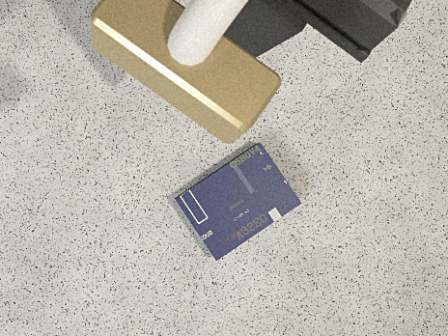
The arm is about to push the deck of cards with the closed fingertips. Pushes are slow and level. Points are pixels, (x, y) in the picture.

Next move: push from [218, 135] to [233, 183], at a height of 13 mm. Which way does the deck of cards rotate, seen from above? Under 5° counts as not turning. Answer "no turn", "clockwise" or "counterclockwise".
no turn
